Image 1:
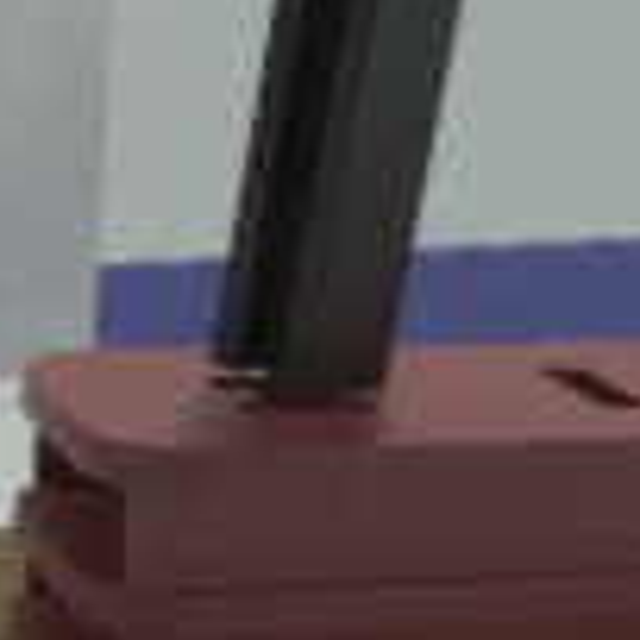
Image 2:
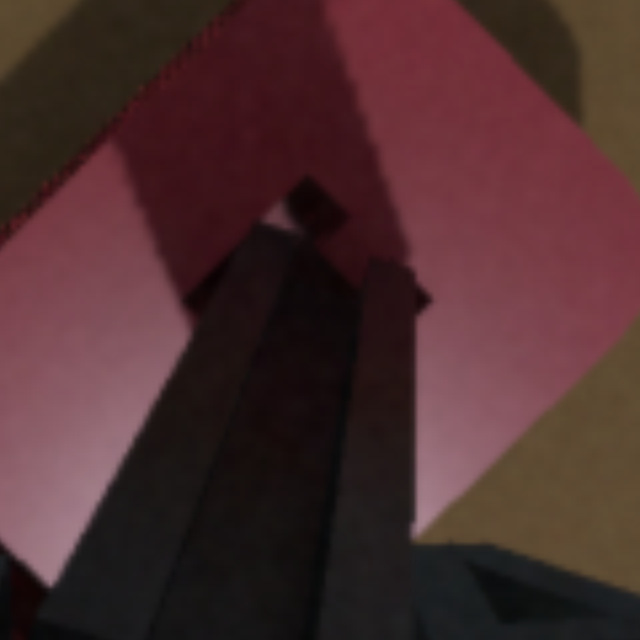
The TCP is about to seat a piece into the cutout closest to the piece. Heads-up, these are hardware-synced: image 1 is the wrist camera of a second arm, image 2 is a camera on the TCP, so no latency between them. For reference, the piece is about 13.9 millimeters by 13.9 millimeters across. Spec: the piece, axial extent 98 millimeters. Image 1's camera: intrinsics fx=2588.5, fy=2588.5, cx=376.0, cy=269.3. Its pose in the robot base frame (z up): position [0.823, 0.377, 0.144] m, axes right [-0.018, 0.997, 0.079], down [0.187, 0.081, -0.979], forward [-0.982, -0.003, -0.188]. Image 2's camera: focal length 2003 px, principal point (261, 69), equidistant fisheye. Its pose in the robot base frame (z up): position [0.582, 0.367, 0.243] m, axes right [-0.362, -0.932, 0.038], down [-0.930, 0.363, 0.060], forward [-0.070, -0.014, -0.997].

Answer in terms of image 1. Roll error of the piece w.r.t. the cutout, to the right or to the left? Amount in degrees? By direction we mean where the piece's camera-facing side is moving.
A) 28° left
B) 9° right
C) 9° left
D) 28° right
D
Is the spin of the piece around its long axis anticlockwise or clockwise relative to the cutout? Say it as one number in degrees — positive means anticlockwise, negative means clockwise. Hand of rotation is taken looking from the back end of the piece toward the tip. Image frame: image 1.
28
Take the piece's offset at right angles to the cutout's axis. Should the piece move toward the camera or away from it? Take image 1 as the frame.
toward
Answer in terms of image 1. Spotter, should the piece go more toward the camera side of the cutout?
Yes
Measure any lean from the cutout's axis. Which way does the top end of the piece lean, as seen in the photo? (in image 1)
Right
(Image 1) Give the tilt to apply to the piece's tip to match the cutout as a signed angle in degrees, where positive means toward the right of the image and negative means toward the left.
+6°
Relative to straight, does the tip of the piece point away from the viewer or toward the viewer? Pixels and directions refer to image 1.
away
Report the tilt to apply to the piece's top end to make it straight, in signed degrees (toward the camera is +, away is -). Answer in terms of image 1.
-2°
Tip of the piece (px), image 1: (296, 376)
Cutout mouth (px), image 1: (291, 393)
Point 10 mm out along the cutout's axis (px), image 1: (298, 302)
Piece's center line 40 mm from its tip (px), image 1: (365, 15)
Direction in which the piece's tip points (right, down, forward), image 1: [-0.19, 0.96, 0.22]
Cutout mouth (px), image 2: (307, 301)
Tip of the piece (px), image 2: (310, 322)
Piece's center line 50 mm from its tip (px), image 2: (265, 487)
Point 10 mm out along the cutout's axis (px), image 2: (314, 323)
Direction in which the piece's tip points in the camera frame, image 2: [0.08, -0.07, 0.99]
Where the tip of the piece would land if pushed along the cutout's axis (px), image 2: (309, 319)
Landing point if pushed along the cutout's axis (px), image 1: (295, 390)
